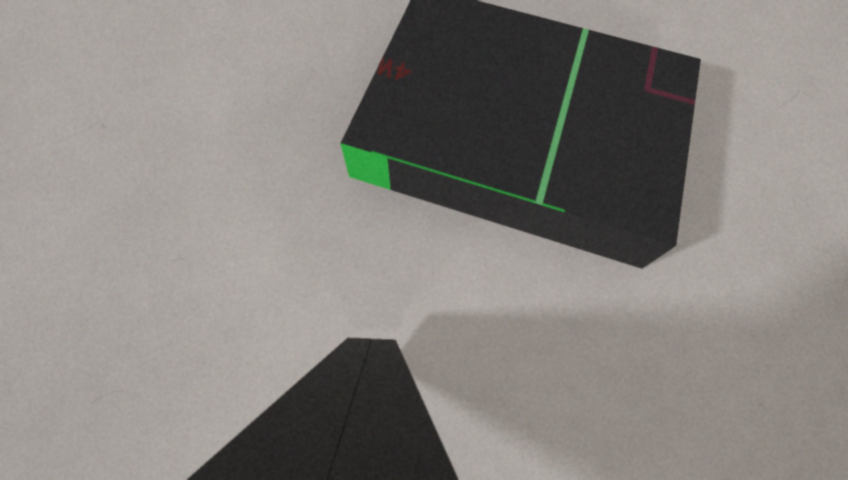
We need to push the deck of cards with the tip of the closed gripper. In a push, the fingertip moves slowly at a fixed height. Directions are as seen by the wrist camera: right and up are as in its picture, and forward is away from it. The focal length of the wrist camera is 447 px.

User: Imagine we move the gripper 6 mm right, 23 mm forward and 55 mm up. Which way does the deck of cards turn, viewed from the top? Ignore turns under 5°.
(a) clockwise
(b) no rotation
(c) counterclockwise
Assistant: a
